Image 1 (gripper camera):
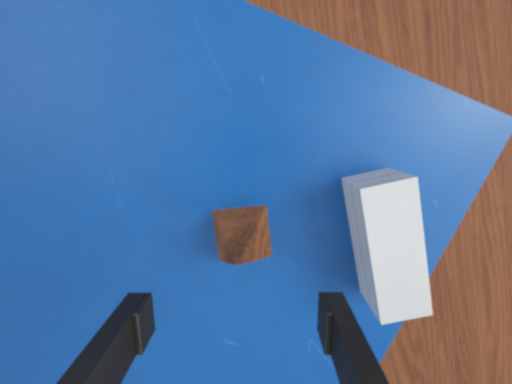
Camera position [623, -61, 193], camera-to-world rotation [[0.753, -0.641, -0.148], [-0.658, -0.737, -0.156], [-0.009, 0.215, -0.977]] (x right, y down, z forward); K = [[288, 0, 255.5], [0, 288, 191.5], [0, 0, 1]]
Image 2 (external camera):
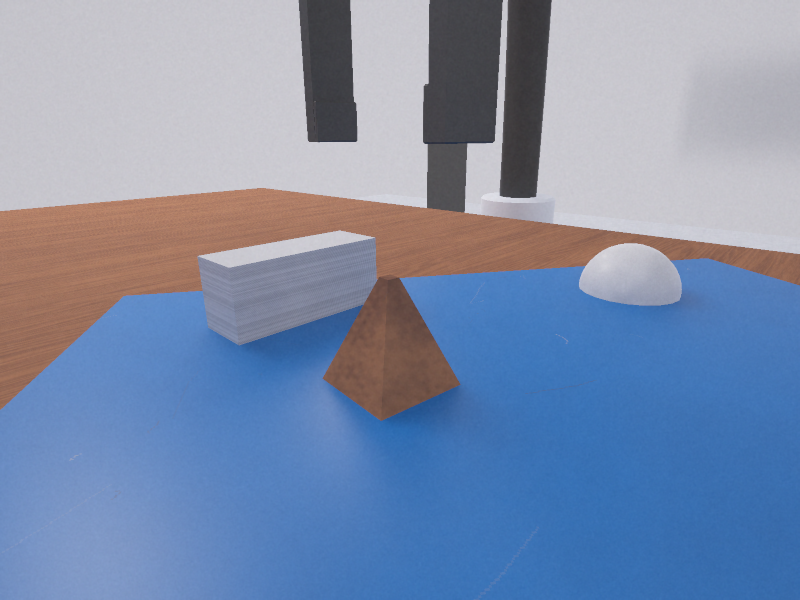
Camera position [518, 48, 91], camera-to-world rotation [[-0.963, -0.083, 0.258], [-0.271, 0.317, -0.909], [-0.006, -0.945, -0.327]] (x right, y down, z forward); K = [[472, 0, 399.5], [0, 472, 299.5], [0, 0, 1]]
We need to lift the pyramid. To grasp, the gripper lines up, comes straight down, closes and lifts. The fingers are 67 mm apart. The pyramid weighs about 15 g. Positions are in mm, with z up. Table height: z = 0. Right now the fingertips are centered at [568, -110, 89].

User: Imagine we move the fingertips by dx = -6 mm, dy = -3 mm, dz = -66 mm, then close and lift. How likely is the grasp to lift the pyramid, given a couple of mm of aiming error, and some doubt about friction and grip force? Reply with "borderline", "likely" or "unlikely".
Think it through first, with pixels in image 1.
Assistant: Open fingertips: [186, 255] and [291, 255]
Their height above the table: 23 mm
Way in: clear.
The fingers overlap it by 19 mm from their tips.
Width at the pads: 20 mm
Once gripped, the pads press on it about 20° from head-on.
Weight: about 15 g
Center of mass: [241, 240], 4 mm horizontally from the middle of where it's gripped
The pads can hold that.
Answer: likely

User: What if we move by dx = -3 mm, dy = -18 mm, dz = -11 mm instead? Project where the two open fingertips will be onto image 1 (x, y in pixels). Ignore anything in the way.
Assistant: [186, 325] and [332, 325]

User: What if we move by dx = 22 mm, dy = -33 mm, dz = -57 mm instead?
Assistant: [250, 268] and [360, 268]

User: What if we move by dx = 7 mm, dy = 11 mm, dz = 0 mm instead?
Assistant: [147, 283] and [314, 282]

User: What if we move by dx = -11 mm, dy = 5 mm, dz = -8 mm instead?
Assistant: [134, 306] and [286, 305]

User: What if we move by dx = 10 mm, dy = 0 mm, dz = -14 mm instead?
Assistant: [180, 278] and [328, 278]

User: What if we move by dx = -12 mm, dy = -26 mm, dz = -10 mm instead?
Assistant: [183, 349] and [327, 349]
